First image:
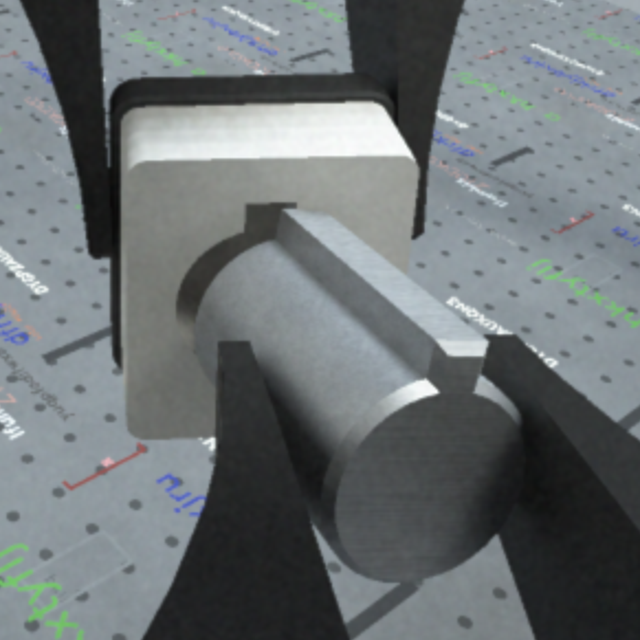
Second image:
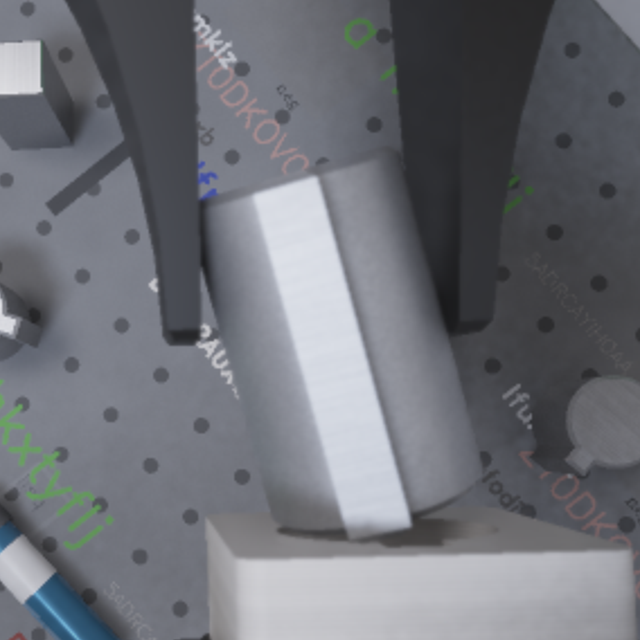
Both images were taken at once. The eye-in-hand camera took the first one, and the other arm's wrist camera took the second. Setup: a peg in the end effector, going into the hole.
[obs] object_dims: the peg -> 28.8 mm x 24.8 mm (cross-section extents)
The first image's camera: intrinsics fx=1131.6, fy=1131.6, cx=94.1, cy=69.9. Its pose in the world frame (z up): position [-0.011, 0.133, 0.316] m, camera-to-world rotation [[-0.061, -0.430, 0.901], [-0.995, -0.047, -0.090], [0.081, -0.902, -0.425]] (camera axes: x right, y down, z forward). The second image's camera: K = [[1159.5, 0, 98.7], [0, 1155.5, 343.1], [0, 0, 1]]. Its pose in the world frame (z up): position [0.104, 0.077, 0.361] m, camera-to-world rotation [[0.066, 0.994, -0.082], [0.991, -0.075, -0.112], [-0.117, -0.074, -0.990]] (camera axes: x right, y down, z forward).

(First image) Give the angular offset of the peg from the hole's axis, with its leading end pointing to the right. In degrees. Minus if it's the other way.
-16
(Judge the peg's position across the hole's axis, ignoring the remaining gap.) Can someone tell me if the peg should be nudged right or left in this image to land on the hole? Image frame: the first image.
It should be nudged left.
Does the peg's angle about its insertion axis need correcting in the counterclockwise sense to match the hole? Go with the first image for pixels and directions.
Yes.
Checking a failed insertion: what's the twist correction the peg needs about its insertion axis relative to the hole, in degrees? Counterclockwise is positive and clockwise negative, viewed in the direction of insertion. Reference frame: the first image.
12°
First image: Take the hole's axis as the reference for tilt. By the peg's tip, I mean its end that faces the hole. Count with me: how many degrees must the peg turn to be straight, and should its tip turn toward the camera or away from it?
4 degrees, toward the camera.
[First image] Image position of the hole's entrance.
(265, 305)
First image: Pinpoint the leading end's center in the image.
(275, 318)
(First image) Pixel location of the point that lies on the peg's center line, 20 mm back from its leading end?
(344, 393)
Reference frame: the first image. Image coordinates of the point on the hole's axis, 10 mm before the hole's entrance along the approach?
(277, 350)
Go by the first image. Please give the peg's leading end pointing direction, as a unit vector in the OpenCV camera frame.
[-0.27, -0.25, 0.93]
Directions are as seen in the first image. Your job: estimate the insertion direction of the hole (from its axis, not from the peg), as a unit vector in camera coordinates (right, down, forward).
[-0.02, -0.40, 0.92]
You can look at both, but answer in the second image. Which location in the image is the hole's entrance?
(385, 528)
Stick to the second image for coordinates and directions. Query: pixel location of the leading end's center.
(377, 499)
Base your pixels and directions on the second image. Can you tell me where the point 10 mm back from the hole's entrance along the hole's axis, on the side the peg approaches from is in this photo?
(381, 443)
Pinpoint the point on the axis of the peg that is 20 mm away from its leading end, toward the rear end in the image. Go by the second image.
(332, 336)
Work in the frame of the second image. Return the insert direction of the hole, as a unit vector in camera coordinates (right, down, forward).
[0.03, 1.00, -0.05]
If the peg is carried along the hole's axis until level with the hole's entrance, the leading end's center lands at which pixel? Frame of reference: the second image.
(378, 529)
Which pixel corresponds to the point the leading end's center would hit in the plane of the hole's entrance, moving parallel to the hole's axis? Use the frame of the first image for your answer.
(271, 303)
